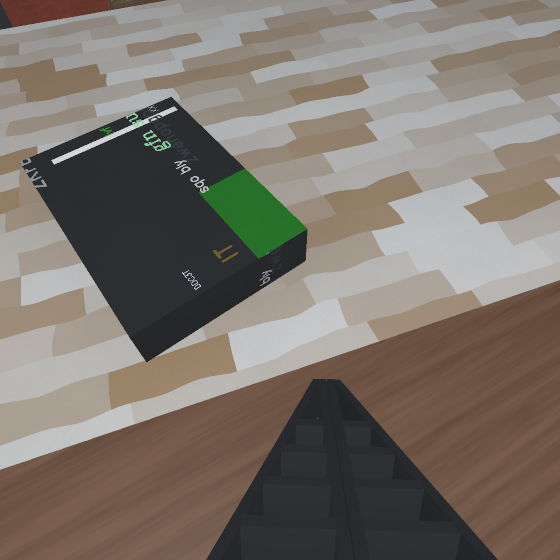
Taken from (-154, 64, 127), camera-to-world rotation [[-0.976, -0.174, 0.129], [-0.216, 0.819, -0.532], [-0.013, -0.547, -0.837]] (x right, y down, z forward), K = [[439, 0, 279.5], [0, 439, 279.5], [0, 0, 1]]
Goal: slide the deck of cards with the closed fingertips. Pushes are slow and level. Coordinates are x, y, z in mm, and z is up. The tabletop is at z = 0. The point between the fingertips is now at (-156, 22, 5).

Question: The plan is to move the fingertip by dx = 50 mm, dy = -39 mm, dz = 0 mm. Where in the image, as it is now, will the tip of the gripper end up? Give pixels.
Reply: (200, 257)

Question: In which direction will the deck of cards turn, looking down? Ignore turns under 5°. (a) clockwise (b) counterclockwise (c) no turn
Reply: c
